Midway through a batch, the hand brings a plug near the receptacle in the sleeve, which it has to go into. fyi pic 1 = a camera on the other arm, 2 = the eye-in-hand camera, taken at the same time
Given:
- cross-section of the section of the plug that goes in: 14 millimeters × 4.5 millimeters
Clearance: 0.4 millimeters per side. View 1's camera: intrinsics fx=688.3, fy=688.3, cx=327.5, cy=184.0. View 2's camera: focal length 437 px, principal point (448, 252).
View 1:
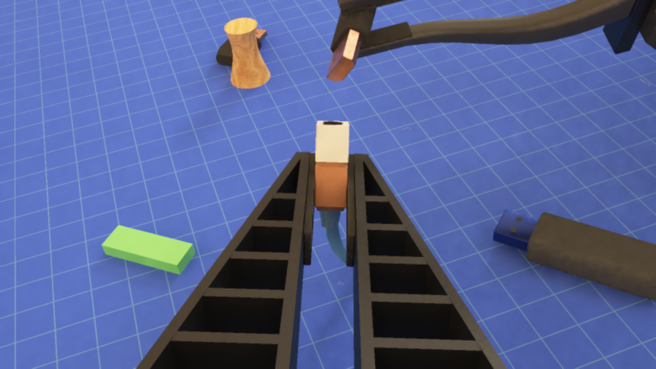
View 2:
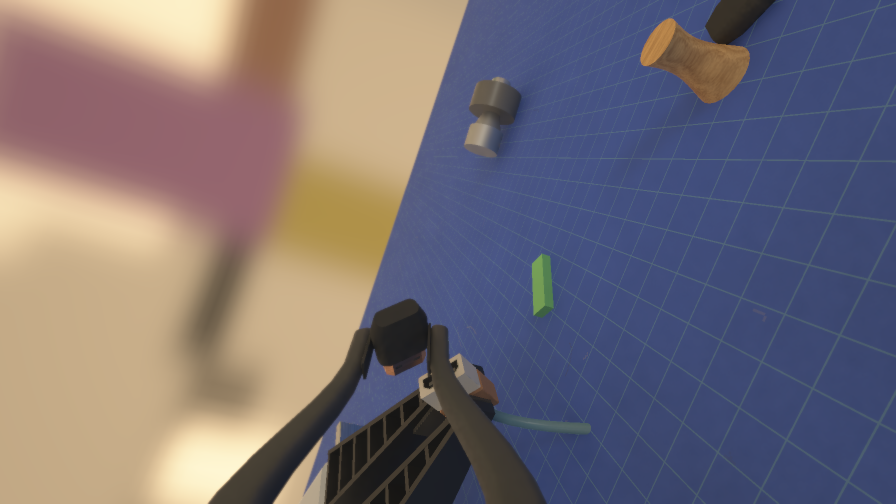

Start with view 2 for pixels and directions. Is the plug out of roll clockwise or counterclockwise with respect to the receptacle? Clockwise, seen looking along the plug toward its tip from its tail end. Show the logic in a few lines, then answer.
Across its tip, its midline runs from (386, 373) to (425, 354)
Matched to the receptacle, that would run from (384, 368) to (427, 359)
So it's rolled about 16° counterclockwise
Answer: counterclockwise

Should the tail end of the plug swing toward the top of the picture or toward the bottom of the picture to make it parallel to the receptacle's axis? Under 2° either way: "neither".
down

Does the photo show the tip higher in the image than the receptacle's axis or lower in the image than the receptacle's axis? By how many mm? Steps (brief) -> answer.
Tip at (406, 363), receptacle at (440, 375)
Gap along the axis ≈ 14.9 mm
Pushed straight in, it lands at (433, 385)
Its miss has a component of 11.8 px toward the bottom of the picture
Scale that way ≈ 3.0 px/mm
Offset = 11.8 / 3.0 = 3.9 mm
Answer: lower, 3.9 mm

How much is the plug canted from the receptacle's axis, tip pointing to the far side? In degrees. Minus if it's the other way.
28
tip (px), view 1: (341, 70)
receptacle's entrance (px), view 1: (332, 123)
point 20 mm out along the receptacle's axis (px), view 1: (335, 51)
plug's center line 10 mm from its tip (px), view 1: (349, 41)
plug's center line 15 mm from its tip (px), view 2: (401, 338)
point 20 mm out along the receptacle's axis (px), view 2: (404, 346)
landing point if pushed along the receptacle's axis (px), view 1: (339, 124)

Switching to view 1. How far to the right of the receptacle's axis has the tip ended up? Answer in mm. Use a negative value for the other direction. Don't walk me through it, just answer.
2.0

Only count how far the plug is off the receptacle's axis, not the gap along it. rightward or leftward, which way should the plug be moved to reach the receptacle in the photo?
leftward

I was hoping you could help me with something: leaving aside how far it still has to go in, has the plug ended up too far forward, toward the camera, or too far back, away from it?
forward
